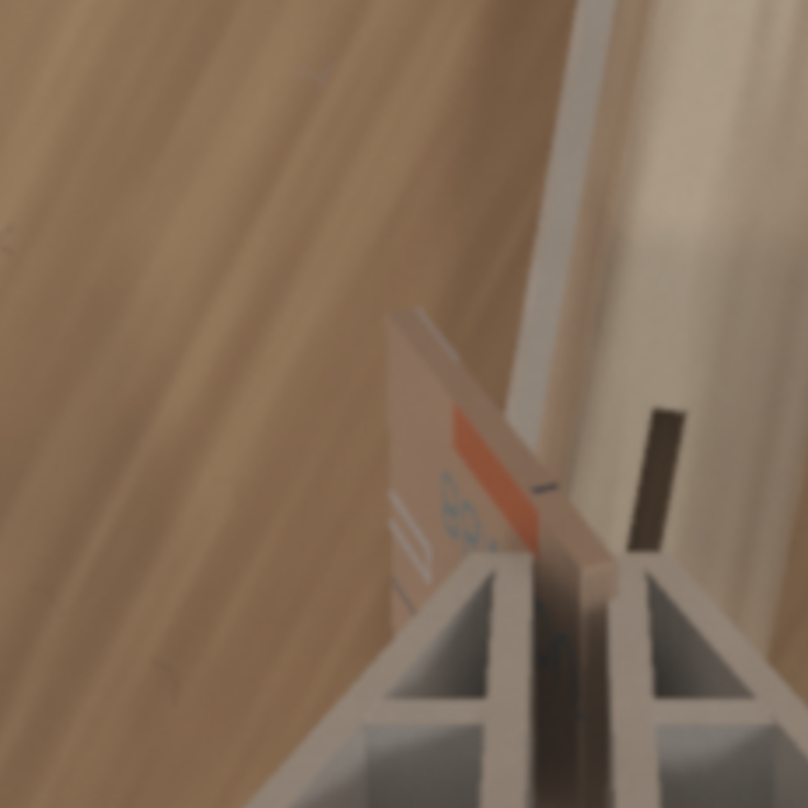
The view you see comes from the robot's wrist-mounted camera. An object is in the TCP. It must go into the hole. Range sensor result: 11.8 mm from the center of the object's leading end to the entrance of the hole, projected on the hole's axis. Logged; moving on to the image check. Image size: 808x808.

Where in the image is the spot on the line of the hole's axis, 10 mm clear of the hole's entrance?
[659, 626]
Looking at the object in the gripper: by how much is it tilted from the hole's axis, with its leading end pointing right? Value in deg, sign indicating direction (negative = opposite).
-13
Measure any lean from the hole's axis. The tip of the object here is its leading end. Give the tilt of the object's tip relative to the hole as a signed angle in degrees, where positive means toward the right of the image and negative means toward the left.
-13°
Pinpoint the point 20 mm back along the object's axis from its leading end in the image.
[517, 635]
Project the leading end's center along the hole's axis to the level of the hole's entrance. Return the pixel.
[395, 418]
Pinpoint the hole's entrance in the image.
[639, 574]
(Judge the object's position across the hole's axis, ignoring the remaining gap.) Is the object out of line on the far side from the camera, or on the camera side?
On the camera side, 16.0 mm.
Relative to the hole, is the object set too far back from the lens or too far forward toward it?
Too far forward toward the lens, 16.0 mm.
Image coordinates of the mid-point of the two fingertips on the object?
[570, 686]
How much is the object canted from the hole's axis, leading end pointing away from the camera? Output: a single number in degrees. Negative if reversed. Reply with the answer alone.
-16
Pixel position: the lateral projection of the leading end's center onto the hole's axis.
[663, 636]
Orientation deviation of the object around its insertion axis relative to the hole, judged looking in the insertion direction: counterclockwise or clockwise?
counterclockwise
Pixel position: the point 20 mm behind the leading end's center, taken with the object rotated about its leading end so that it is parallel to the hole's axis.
[422, 581]
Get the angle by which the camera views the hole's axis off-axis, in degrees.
22
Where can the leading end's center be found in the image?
[404, 472]
